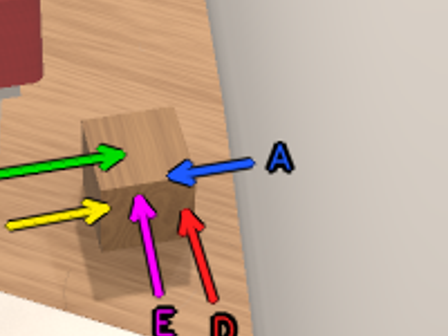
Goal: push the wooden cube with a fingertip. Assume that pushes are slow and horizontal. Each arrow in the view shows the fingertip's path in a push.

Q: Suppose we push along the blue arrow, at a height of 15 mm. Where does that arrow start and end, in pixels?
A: From [250, 163] to [172, 175]

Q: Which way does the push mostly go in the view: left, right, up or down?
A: left

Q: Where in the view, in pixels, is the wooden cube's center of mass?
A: [137, 179]

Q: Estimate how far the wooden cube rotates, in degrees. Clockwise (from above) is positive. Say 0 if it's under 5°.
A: 0
